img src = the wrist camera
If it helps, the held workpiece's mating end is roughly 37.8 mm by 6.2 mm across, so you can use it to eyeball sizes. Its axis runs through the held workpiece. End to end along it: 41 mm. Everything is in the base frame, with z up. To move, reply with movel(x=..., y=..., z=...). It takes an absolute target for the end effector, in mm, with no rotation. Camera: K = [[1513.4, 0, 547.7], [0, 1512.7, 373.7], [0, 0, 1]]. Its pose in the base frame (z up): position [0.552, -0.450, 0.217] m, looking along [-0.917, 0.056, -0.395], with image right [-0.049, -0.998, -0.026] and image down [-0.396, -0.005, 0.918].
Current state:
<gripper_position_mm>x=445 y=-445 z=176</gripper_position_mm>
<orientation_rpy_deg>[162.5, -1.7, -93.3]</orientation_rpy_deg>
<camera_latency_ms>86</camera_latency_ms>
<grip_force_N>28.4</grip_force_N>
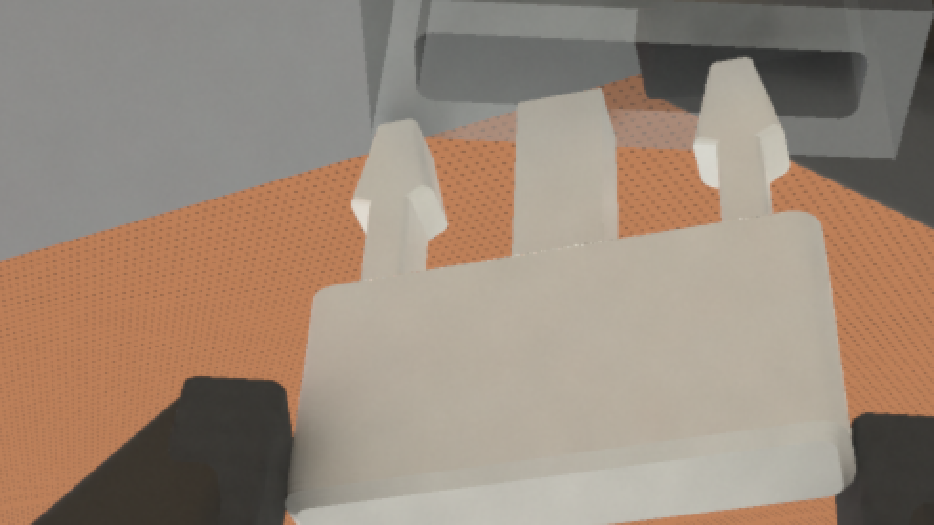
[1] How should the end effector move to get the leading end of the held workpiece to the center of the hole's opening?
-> movel(x=449, y=-451, z=174)
